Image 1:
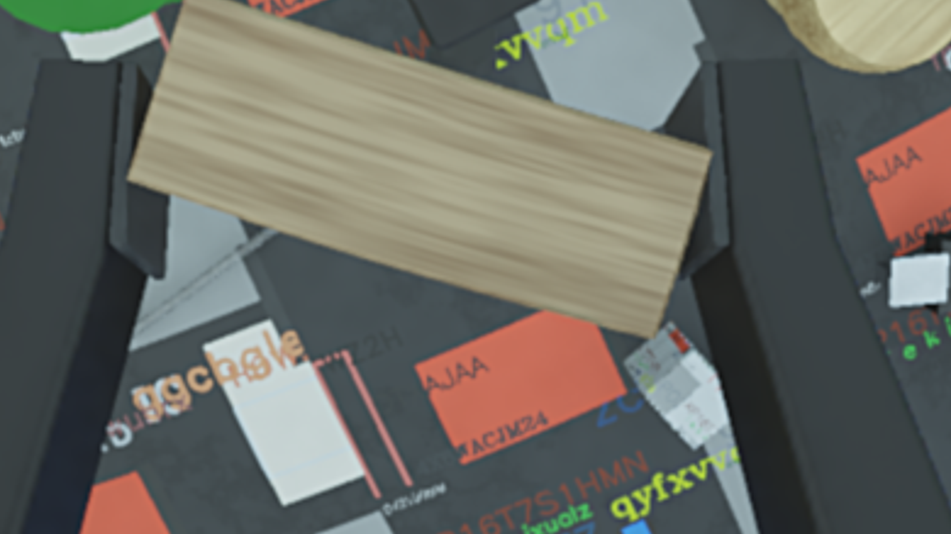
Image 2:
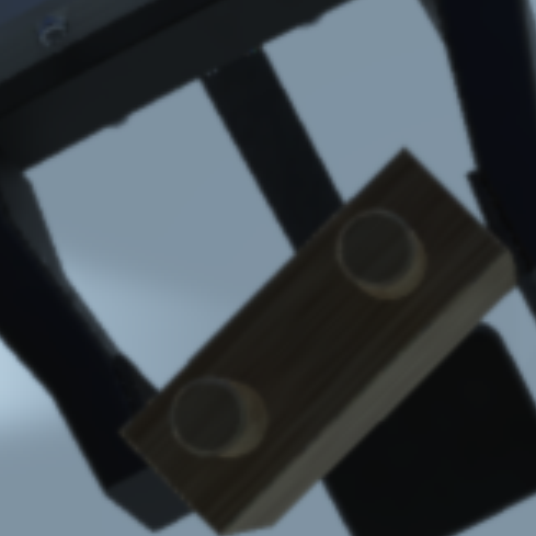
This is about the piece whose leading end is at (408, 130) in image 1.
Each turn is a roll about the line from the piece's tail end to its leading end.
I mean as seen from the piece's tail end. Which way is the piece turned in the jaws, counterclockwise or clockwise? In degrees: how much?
clockwise, 17 deg

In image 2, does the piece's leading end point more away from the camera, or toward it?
toward

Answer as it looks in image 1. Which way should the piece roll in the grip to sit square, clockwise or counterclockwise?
counterclockwise

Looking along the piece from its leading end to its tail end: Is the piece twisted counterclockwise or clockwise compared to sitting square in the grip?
counterclockwise

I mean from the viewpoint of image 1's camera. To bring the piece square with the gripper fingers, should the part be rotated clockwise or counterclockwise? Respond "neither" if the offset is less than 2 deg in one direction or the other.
counterclockwise
